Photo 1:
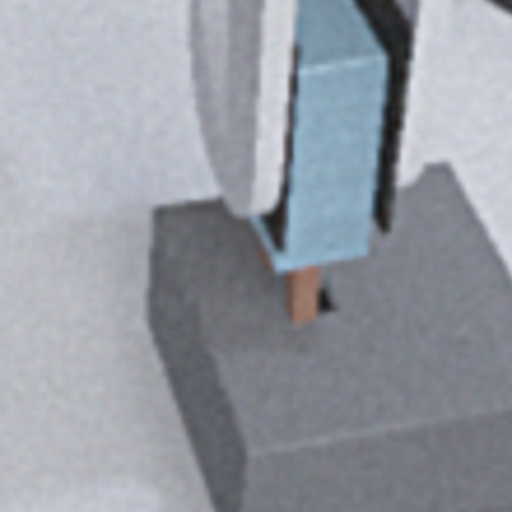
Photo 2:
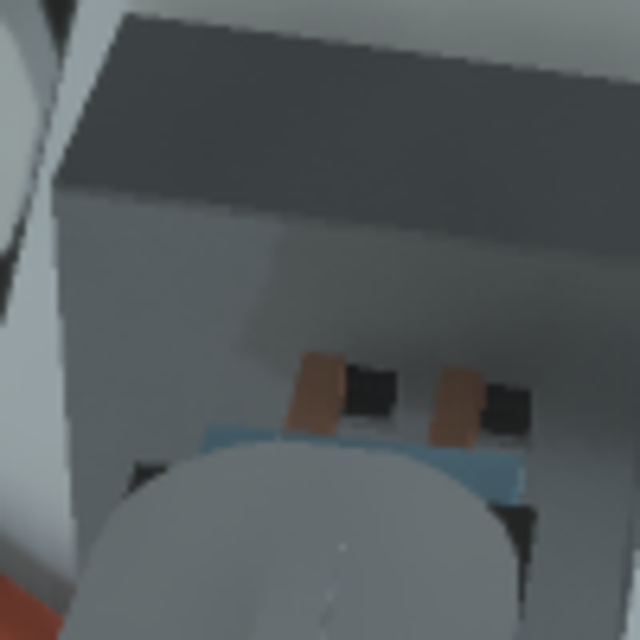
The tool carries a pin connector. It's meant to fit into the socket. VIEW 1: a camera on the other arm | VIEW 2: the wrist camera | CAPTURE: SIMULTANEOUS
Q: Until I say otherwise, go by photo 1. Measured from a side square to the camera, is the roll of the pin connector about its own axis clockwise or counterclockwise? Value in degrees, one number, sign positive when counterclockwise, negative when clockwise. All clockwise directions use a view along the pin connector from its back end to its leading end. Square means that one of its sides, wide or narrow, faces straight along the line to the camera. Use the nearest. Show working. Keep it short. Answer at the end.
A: Across its leading end, its midline runs from (275, 288) to (298, 283)
Square to the camera, that would run from (274, 284) to (298, 286)
So it's rolled about 22° counterclockwise
So: 22
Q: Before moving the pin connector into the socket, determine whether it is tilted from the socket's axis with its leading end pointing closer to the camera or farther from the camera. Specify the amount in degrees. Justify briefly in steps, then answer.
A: Leading end at (286, 285)
30 mm back along its center line: (302, 57)
If it were straight, that would be at (314, 60)
The difference has a component of 1.8 px farther from the camera
At about 6.95 px/mm, that's 1.8 / 6.95 = 0.3 mm
Its back end leans asin(0.3 / 30) = 1° that way, so its leading end points closer to the camera
So: 1 deg closer
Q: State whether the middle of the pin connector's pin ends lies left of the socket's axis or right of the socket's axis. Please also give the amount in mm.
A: 1.1 mm left
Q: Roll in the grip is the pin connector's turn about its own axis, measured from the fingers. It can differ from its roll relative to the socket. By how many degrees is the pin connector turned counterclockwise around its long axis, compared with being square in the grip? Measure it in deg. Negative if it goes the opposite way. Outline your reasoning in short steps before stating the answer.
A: Across its leading end, its midline runs from (275, 288) to (298, 283)
Square in the fingers, that would run from (275, 287) to (298, 283)
So it's rolled about 1° counterclockwise
So: 1
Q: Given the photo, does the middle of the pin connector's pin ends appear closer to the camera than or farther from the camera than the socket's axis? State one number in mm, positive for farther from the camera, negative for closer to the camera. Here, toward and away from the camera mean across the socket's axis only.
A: -2.8
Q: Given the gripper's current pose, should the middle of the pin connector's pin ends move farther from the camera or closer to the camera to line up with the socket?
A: farther
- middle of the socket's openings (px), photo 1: (299, 269)
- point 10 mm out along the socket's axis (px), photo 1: (308, 200)
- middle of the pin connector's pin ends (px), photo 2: (394, 377)
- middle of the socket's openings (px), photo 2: (430, 406)
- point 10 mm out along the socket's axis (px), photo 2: (403, 518)
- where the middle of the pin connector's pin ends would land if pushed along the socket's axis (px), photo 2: (394, 374)
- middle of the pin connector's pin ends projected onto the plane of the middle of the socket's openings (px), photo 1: (286, 287)
